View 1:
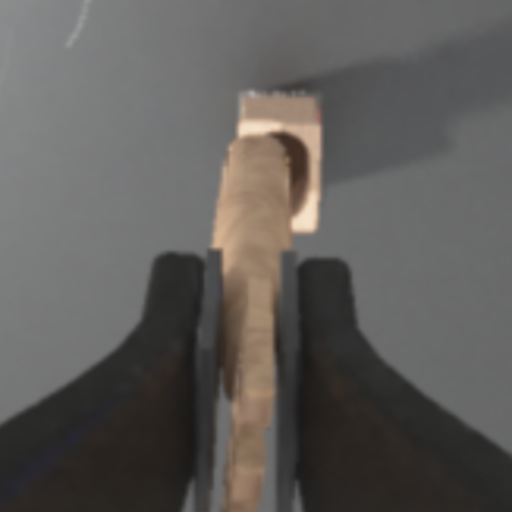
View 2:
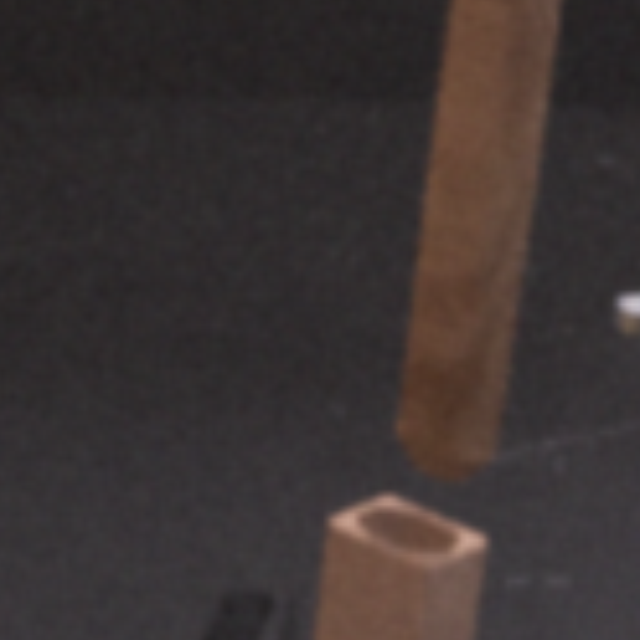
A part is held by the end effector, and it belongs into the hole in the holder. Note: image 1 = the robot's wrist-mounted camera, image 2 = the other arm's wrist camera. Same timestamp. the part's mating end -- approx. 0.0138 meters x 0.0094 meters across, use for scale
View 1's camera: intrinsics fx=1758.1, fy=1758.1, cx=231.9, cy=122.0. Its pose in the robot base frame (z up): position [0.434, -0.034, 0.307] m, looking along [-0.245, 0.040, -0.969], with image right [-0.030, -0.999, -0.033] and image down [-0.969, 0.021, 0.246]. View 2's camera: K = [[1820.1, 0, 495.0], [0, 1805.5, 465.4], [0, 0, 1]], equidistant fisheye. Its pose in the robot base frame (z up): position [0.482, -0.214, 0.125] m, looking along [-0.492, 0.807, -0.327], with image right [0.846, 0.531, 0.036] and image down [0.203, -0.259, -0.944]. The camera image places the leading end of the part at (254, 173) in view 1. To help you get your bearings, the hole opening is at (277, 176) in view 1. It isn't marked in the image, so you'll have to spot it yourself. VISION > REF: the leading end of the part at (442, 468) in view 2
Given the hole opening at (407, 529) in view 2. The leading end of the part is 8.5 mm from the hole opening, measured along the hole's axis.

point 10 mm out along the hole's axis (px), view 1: (277, 186)
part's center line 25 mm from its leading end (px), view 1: (253, 200)

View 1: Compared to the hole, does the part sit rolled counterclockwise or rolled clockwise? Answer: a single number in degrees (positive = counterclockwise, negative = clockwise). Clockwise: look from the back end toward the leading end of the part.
-5

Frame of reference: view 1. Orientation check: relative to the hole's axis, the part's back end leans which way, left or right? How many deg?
1° right

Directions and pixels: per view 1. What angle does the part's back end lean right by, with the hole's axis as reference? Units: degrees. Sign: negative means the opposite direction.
1
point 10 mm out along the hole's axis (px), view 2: (417, 460)
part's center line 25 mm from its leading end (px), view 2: (466, 288)
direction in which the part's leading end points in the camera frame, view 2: [-0.13, 0.91, 0.40]

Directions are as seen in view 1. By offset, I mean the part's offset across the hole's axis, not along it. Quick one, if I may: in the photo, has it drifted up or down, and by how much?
Up, 2 mm

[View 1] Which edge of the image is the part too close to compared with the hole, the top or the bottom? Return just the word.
top

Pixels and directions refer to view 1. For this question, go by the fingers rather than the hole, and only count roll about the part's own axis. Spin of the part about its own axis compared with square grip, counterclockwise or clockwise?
clockwise
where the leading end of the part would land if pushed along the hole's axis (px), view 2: (434, 526)
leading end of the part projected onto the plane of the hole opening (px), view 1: (255, 165)
